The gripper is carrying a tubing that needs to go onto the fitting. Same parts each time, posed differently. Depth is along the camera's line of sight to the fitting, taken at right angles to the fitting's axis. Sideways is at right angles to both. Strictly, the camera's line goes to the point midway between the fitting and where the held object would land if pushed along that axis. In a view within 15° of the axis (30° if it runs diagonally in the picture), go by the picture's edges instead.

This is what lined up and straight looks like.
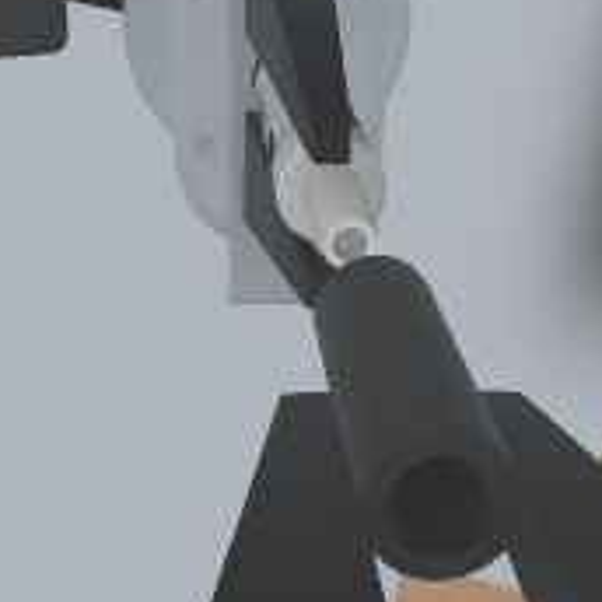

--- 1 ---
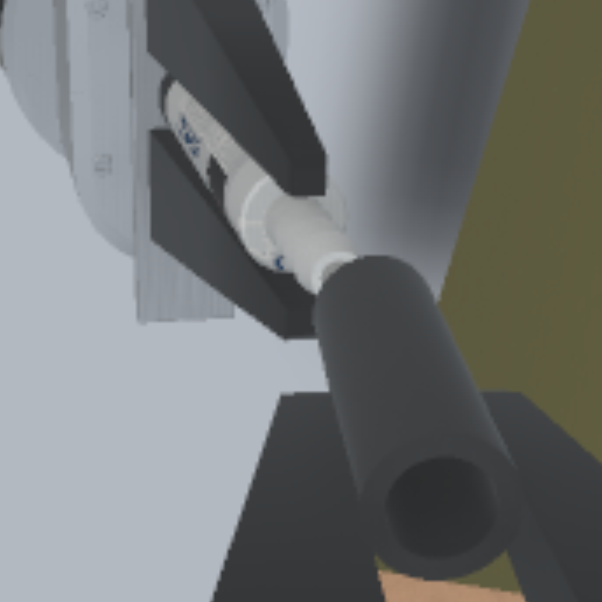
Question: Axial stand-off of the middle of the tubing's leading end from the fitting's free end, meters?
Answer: 0.0272 m

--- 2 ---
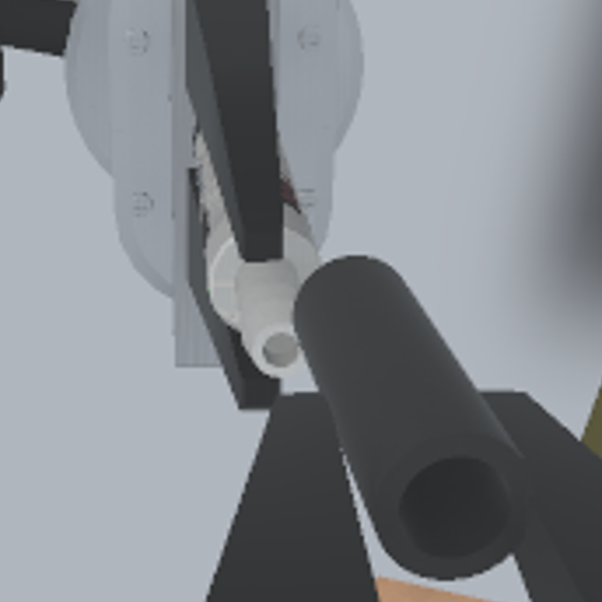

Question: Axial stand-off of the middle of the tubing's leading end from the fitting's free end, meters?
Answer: 0.0104 m

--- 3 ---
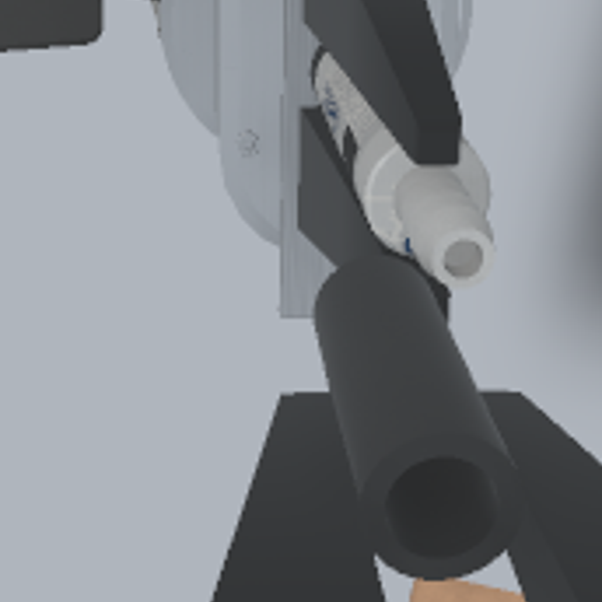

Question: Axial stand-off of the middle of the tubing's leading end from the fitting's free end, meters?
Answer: 0.0002 m
